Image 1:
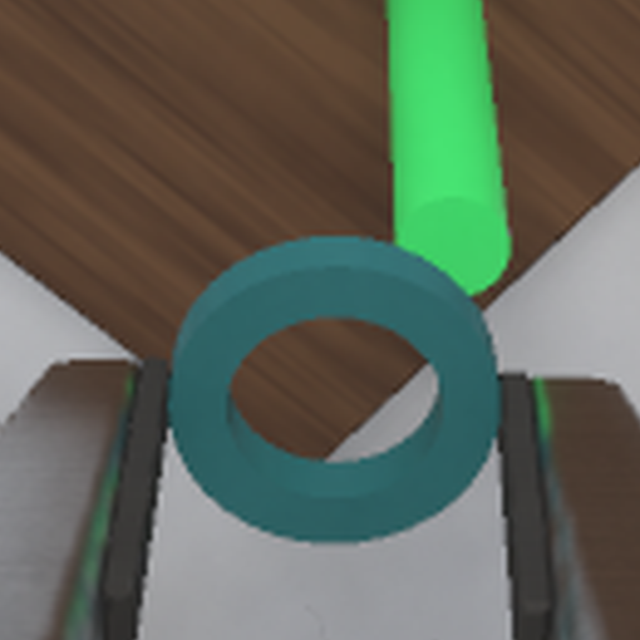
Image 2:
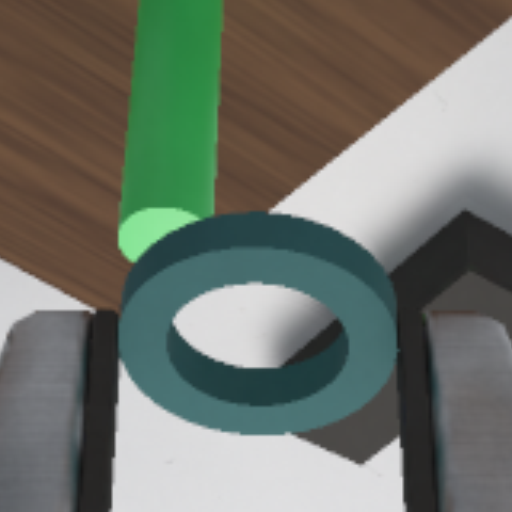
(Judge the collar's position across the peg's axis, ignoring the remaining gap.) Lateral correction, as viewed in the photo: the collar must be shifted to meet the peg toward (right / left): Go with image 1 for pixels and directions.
Right
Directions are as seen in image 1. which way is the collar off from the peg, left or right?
left
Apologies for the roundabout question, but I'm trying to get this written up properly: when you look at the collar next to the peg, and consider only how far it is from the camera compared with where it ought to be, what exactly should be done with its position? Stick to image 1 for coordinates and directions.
Move it closer to the camera
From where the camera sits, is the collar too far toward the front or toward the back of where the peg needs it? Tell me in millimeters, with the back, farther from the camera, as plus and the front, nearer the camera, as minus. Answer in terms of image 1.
+4 mm
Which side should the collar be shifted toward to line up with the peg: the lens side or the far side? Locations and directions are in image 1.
the lens side
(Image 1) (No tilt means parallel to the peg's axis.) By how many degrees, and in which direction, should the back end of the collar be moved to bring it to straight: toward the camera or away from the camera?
2°, toward the camera
